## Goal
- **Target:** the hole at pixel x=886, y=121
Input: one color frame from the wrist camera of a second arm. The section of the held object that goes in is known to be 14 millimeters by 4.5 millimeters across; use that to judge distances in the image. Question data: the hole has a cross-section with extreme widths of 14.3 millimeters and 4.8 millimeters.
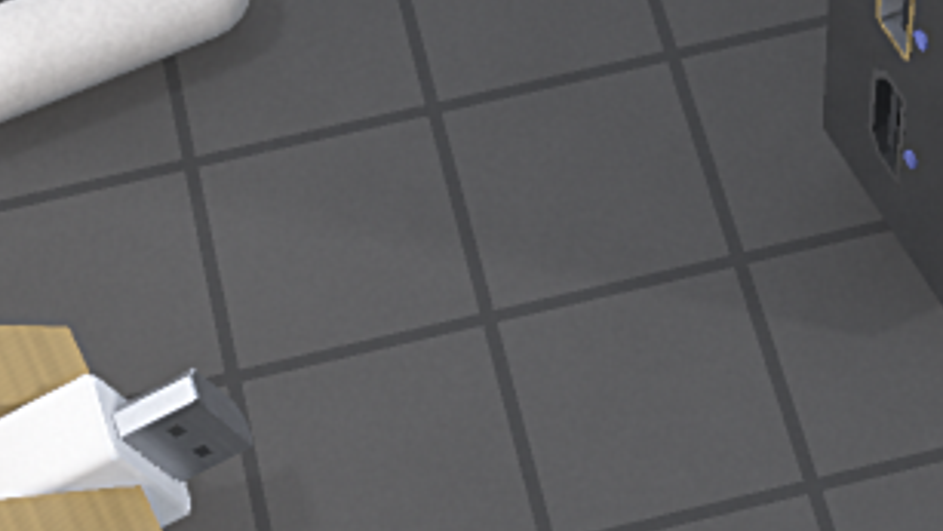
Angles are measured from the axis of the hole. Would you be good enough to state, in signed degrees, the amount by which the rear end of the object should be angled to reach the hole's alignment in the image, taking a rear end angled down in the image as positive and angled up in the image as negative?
-3°
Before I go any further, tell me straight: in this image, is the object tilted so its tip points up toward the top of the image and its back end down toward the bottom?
Yes
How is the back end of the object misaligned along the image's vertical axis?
Tilted down
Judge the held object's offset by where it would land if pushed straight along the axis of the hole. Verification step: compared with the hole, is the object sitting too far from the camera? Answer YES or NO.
YES
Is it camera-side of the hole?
No.
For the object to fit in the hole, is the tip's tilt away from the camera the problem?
No
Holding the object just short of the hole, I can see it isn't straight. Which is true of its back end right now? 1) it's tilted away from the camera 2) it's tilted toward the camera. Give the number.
1
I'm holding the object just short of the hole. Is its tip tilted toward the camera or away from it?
Toward the camera.
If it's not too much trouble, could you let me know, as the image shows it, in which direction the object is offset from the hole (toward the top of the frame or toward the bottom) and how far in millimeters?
Toward the top of the frame, 1.9 mm
